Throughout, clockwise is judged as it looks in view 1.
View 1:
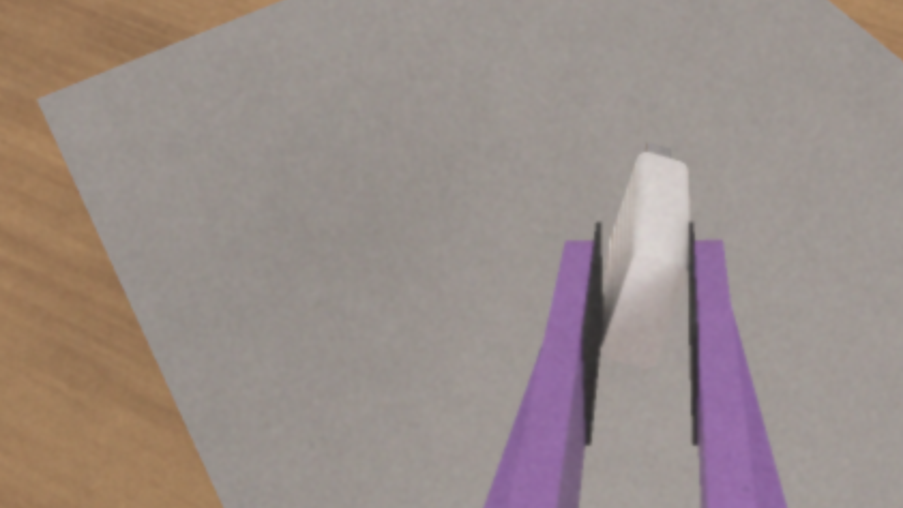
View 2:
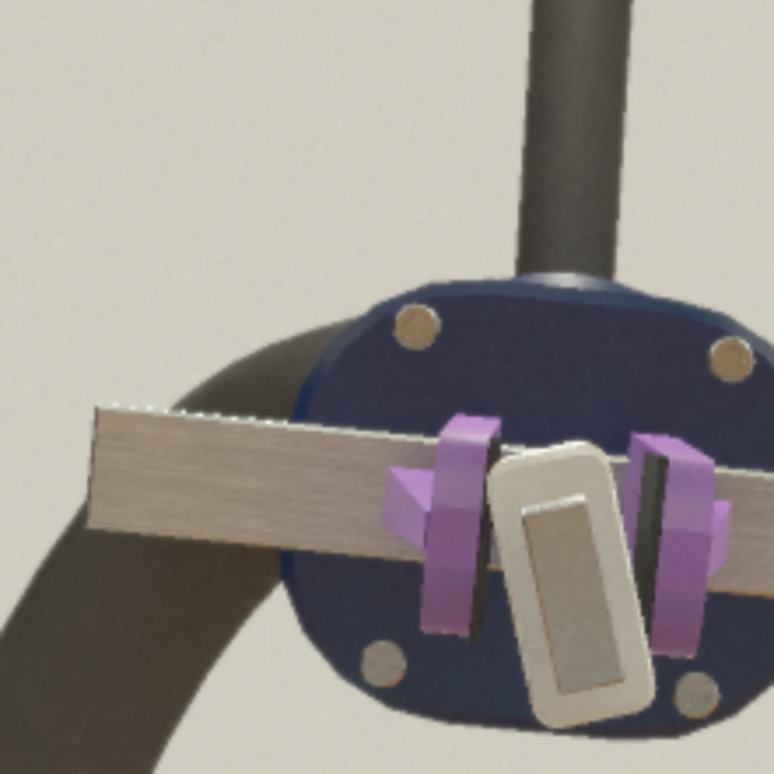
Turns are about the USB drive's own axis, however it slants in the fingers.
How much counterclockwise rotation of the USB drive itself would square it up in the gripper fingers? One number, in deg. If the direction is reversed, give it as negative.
17.6
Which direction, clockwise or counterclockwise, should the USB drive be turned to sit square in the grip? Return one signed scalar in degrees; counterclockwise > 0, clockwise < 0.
17.6
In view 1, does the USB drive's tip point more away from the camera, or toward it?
away
